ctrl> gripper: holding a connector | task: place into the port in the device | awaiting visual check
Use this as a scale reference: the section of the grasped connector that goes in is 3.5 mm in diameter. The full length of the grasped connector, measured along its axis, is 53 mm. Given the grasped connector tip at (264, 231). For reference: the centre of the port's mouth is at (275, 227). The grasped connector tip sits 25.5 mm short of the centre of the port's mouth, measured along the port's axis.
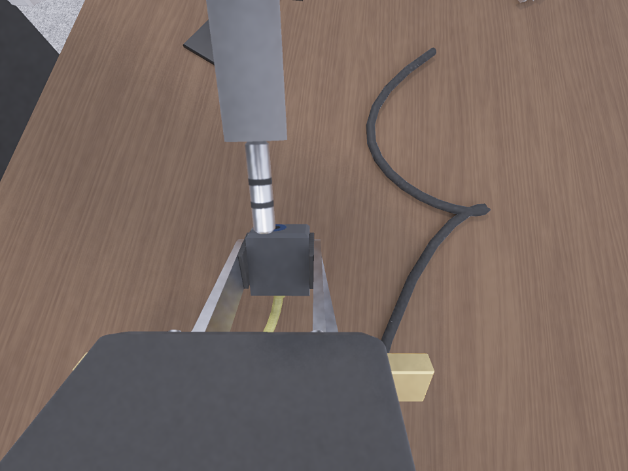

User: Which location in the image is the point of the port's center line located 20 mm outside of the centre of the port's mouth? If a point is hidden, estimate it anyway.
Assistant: (273, 183)
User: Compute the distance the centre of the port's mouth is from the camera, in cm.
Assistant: 12.5 cm
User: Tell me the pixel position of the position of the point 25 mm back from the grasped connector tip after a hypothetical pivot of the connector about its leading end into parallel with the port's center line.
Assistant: (252, 52)
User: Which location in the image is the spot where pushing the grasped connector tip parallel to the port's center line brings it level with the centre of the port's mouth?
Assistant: (273, 355)
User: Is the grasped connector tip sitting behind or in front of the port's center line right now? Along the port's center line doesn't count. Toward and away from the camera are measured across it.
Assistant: in front
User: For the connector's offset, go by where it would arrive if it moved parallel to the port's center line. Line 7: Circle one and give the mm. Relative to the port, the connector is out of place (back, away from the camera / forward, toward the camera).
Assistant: Forward, toward the camera, 75.8 mm
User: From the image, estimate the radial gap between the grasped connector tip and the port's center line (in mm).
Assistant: 75.9 mm
